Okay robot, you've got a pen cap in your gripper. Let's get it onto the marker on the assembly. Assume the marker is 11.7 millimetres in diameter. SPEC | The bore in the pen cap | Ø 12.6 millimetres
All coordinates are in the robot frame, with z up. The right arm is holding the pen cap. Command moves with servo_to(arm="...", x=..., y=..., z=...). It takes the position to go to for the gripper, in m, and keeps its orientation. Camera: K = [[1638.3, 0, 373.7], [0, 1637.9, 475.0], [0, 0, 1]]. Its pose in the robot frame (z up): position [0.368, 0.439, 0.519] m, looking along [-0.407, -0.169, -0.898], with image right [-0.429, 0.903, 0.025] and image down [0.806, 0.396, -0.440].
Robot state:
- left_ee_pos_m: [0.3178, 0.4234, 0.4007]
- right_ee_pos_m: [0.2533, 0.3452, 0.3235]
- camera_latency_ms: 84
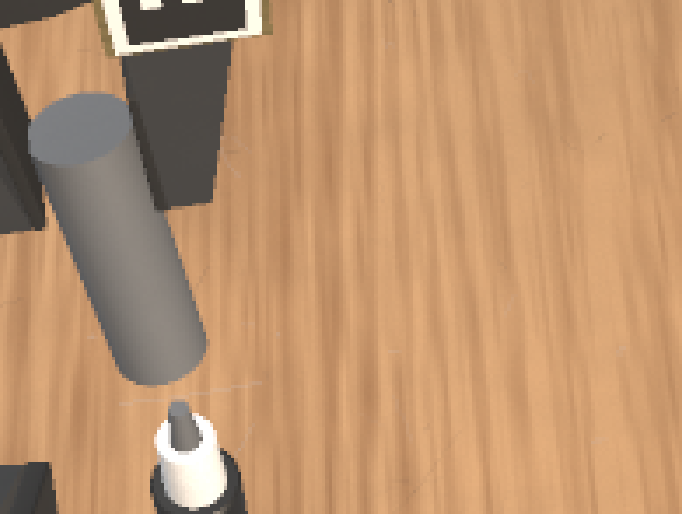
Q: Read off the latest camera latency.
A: 84 ms
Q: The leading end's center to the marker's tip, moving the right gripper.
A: servo_to(arm="right", x=0.2534, y=0.3467, z=0.3053)
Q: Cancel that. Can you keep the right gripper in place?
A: servo_to(arm="right", x=0.2533, y=0.3452, z=0.3235)
